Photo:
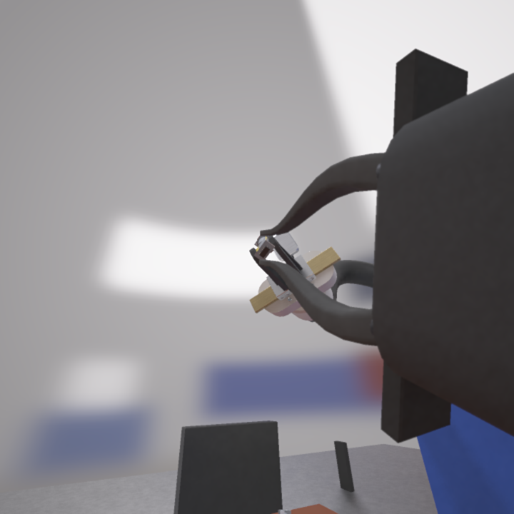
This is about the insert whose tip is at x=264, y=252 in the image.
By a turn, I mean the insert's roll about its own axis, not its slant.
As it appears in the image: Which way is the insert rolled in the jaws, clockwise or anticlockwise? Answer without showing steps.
anticlockwise
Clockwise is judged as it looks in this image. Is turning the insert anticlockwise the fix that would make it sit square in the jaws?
no
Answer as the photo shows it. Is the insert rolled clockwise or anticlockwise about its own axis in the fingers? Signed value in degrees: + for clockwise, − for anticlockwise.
-19
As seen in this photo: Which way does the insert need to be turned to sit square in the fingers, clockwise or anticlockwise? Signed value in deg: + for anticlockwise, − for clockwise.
-19
